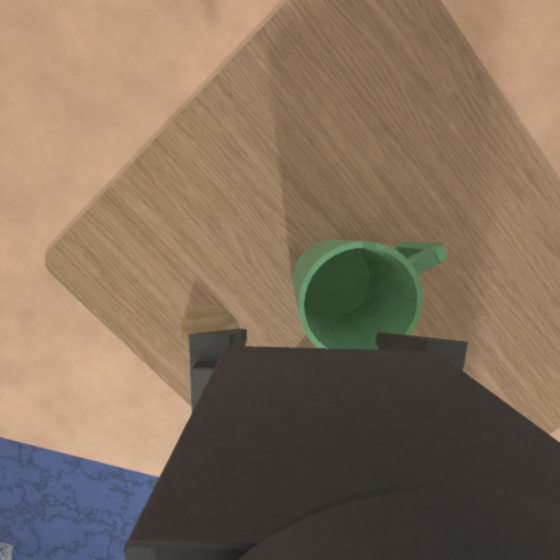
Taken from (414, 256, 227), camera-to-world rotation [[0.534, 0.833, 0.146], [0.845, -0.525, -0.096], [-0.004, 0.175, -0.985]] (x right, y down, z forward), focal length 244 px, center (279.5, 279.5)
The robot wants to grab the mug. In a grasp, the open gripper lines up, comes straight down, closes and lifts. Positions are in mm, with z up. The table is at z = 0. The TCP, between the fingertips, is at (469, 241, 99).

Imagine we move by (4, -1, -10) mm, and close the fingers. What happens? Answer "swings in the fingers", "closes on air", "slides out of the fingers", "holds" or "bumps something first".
closes on air
